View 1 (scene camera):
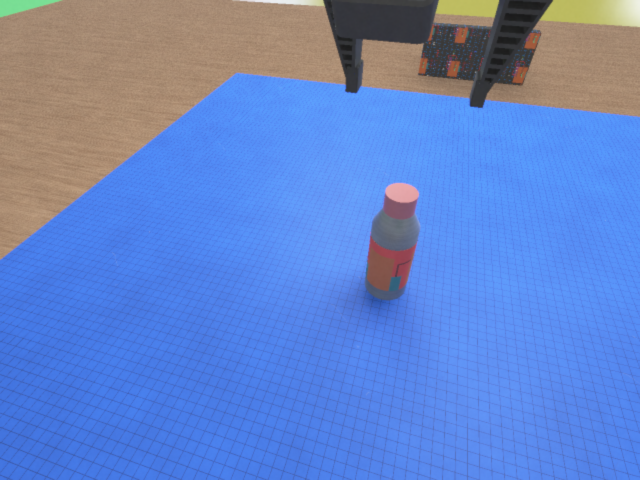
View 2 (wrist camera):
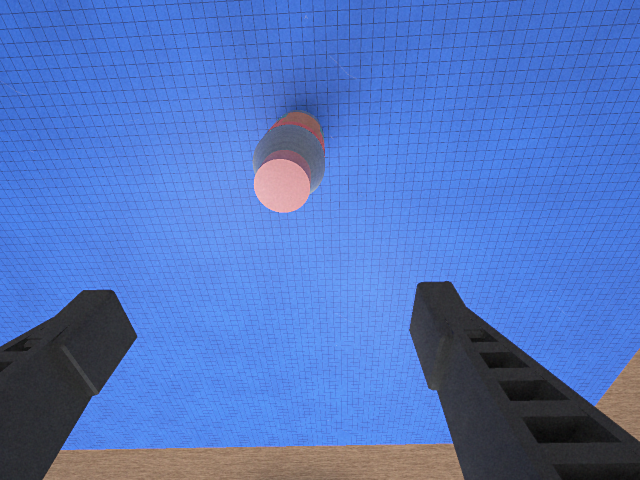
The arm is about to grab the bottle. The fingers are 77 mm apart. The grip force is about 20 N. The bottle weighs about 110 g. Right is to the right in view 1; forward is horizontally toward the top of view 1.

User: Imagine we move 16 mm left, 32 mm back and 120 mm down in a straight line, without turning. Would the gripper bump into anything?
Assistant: No.
